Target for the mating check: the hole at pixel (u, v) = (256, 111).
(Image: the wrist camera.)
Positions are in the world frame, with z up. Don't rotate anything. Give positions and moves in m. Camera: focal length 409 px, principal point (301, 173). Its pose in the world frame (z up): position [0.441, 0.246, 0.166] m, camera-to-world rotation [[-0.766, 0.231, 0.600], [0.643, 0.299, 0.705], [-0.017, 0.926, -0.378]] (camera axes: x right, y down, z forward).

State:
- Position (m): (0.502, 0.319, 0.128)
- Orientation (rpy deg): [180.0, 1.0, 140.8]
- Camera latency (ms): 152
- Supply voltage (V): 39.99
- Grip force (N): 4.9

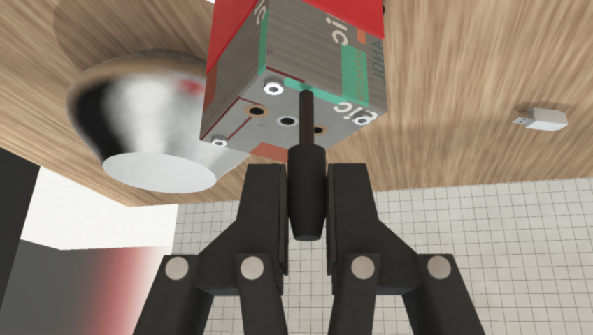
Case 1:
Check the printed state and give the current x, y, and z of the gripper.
(0.502, 0.319, 0.128)

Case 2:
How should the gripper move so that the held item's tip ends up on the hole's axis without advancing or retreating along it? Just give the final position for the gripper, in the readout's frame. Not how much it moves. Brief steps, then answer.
Now at (0.502, 0.319, 0.128)
Move by (0.019, 0.000, 0.000)
x: 0.502 + 0.019 = 0.521
y: 0.319 + 0.000 = 0.319
z: 0.128 + 0.000 = 0.128
Answer: (0.521, 0.319, 0.128)
